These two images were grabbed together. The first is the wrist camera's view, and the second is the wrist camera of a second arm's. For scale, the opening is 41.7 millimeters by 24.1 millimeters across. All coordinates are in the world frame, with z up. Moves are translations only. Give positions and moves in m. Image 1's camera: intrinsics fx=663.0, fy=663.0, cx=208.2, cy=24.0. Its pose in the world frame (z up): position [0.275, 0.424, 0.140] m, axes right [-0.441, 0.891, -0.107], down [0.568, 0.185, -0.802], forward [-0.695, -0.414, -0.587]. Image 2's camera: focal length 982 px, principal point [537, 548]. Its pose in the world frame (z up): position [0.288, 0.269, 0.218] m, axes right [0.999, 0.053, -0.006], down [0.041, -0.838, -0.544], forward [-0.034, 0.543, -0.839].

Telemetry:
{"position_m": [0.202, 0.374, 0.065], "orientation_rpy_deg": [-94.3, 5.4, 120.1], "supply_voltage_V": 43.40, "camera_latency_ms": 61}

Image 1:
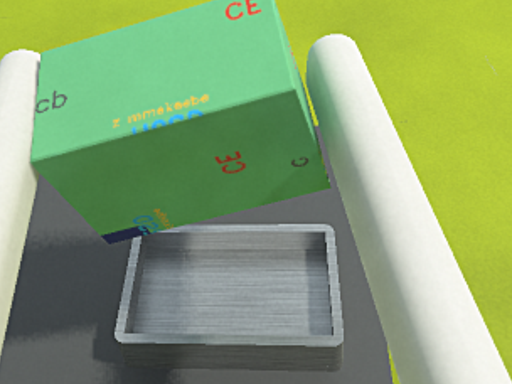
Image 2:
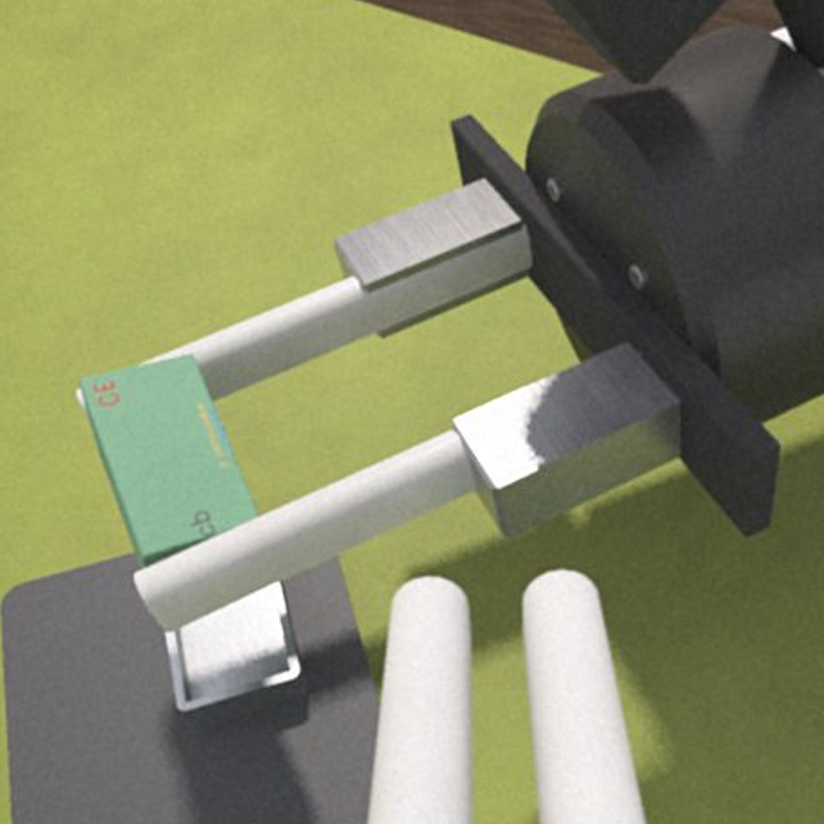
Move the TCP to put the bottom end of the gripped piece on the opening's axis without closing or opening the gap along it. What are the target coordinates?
[0.201, 0.373, 0.065]
